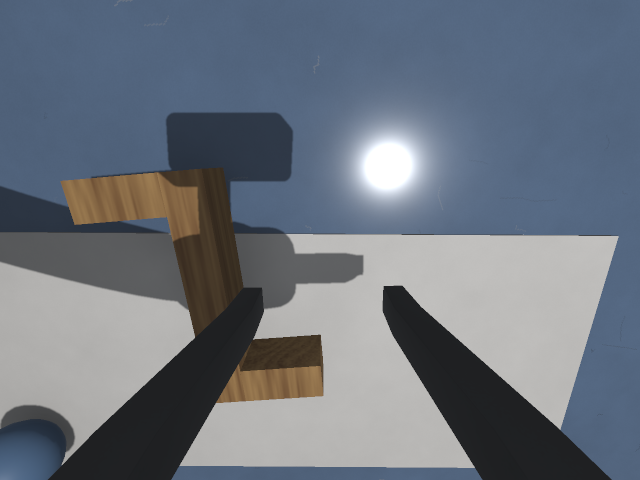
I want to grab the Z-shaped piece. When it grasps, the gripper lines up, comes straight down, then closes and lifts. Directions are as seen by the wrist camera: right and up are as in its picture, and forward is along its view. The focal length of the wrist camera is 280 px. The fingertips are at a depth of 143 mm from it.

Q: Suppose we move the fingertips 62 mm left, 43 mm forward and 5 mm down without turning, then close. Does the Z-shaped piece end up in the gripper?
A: Yes.

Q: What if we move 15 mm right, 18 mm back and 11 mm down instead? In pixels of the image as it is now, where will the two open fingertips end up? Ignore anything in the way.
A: (287, 334) and (424, 332)

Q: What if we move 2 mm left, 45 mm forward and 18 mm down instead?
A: (273, 312) and (364, 311)

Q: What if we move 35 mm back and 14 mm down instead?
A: (244, 356) and (402, 354)

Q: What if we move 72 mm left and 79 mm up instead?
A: (122, 145) and (241, 143)

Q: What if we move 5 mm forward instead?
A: (265, 298) and (380, 296)

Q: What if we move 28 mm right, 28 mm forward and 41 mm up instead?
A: (317, 222) and (417, 220)

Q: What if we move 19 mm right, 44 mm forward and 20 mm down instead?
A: (304, 316) and (396, 315)
